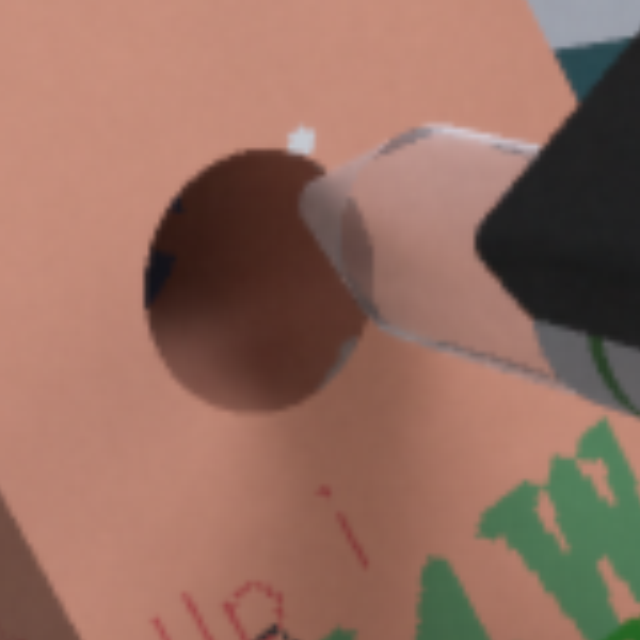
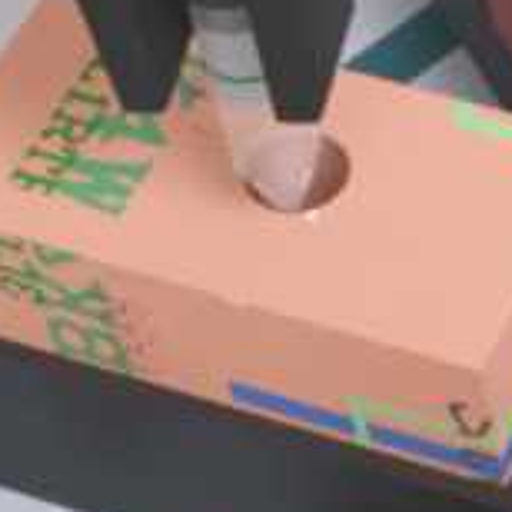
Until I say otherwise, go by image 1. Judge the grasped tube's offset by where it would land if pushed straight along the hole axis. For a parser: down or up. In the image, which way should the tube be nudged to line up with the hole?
down
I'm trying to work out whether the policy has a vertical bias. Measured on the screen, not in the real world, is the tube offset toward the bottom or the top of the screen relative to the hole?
Top
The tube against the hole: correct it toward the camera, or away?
toward the camera
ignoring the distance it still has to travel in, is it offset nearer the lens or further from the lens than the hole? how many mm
further from the lens, 2 mm
